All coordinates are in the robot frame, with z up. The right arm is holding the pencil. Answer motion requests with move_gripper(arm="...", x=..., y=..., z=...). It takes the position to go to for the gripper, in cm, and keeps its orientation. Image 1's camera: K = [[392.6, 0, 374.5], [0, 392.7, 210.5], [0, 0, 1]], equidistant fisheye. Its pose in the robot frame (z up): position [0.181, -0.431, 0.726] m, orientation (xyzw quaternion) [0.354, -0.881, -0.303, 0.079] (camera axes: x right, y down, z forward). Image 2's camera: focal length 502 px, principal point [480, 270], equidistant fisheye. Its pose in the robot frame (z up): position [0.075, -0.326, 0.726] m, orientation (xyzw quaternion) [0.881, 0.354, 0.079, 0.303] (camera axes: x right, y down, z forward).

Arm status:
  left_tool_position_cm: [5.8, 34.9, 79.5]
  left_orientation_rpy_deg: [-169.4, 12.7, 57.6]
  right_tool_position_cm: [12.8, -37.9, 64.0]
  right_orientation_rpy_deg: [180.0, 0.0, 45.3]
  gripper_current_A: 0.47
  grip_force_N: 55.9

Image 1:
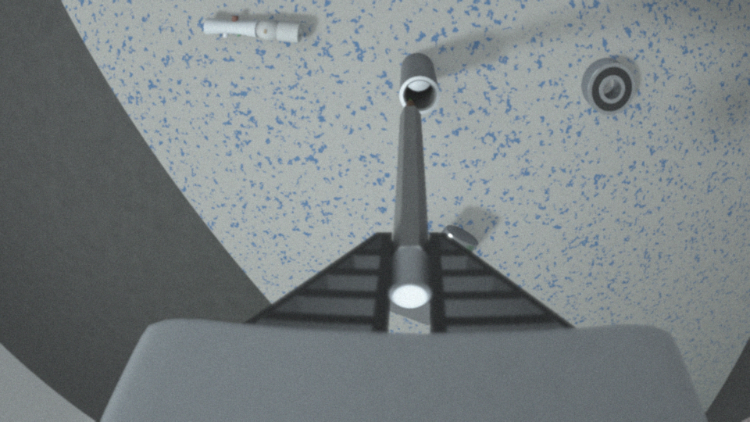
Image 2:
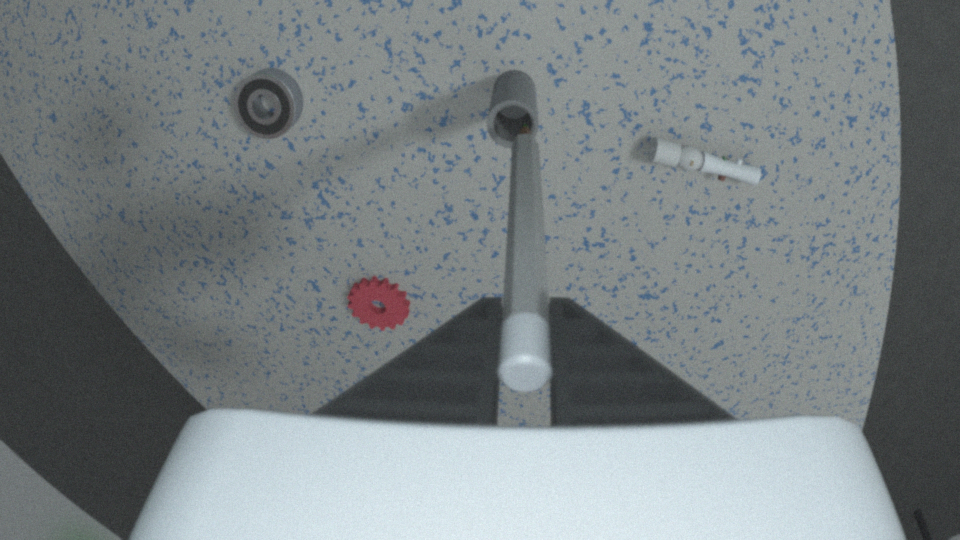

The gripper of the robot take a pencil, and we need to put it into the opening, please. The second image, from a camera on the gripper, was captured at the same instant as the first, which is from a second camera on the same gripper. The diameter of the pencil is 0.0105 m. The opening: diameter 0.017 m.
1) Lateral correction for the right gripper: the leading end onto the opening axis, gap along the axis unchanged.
move_gripper(arm="right", x=12.5, y=-38.4, z=64.0)

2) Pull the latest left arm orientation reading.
[-169.4, 12.7, 57.6]

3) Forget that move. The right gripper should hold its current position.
move_gripper(arm="right", x=12.8, y=-37.9, z=64.0)
